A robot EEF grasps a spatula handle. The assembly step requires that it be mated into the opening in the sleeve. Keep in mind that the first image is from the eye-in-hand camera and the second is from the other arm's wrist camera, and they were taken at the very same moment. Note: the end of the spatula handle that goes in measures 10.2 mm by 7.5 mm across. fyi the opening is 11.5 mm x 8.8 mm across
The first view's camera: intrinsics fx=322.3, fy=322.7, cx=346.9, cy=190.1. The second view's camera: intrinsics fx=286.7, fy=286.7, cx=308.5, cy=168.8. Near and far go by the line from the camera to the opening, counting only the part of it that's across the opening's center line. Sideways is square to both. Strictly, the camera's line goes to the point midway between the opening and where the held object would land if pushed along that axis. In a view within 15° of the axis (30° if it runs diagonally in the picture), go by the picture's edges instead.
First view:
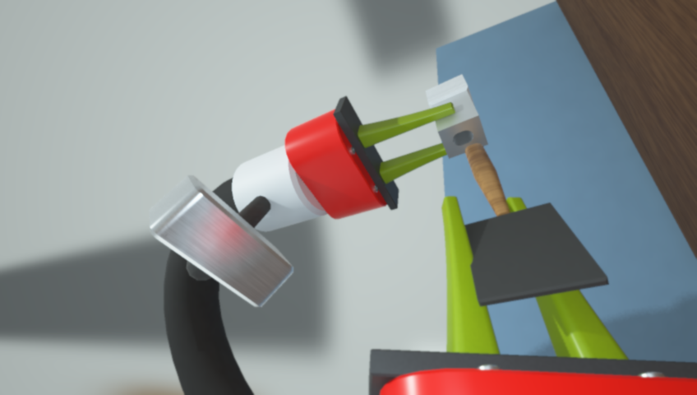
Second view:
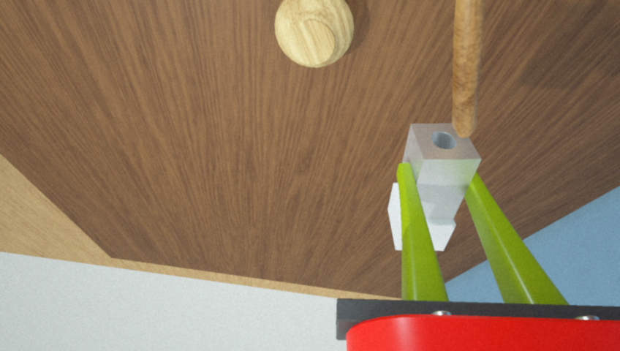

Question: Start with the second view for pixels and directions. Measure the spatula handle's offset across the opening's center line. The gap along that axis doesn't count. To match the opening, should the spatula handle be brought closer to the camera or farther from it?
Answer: Closer

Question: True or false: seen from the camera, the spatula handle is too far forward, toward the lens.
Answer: False

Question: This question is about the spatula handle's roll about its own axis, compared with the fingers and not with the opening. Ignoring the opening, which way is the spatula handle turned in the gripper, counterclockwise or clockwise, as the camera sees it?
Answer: It's turned counterclockwise in the gripper.

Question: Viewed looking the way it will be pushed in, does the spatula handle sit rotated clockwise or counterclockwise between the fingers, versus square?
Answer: counterclockwise

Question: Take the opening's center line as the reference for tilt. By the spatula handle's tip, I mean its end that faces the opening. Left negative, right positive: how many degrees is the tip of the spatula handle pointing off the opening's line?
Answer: 13°

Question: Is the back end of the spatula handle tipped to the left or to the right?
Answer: left

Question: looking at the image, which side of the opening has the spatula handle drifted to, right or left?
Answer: right
